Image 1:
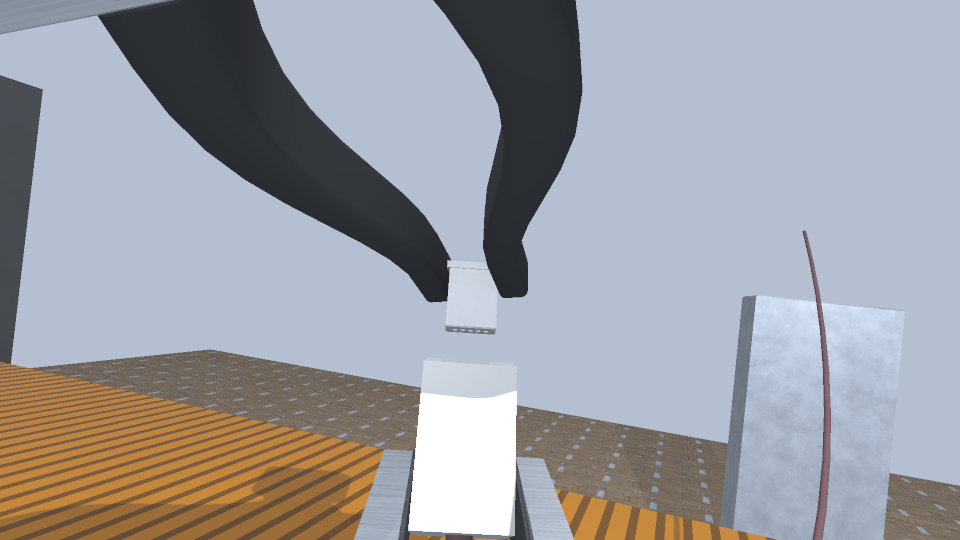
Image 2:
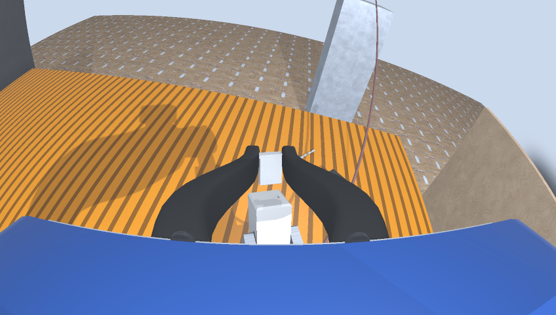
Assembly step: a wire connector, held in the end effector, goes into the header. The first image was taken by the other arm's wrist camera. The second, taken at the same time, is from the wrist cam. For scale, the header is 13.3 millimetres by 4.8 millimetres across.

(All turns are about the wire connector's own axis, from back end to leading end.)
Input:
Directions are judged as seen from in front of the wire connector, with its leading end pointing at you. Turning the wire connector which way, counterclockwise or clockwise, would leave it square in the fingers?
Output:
Counterclockwise

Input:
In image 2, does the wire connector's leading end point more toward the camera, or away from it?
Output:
Away

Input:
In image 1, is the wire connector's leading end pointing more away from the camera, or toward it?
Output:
Toward
